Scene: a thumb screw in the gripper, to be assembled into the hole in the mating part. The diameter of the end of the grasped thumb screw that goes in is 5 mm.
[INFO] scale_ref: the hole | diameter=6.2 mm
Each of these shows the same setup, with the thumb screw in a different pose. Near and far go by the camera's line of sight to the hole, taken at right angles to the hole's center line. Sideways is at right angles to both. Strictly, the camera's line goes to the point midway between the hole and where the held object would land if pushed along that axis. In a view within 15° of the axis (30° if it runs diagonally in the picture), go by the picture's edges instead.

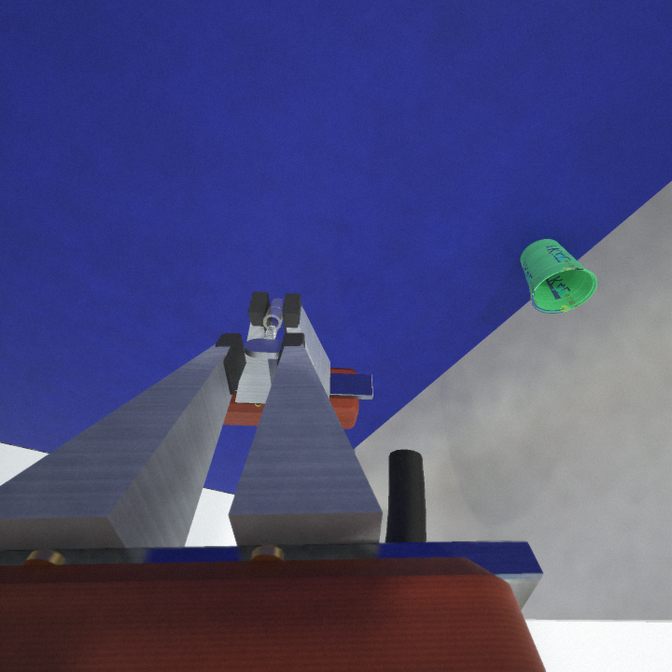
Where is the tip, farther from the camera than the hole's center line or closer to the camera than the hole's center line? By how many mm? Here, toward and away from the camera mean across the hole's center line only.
closer, 0.7 mm
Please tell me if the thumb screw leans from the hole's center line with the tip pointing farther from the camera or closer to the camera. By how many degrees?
farther, 1 deg
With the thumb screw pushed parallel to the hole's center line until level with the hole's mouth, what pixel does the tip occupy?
[275, 322]

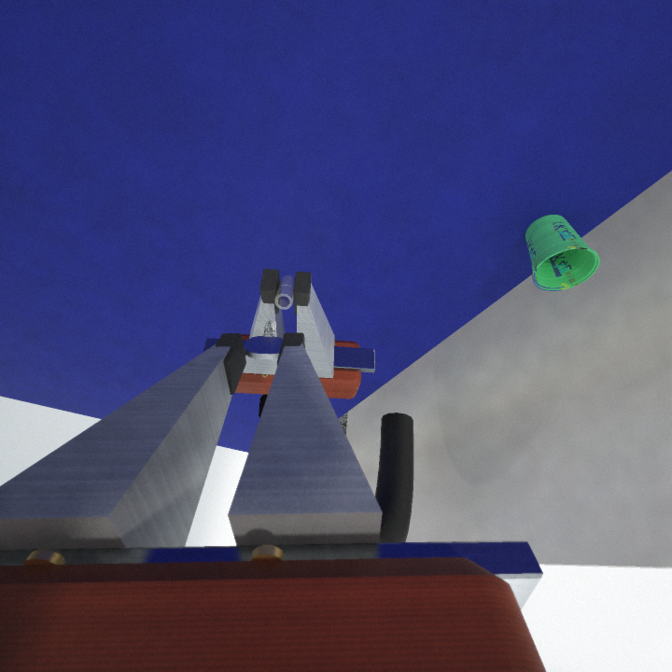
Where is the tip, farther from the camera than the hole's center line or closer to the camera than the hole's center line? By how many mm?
farther, 3.9 mm
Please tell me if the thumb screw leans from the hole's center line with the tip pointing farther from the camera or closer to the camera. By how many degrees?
closer, 1 deg
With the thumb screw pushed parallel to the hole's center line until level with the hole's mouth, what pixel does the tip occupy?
[276, 306]
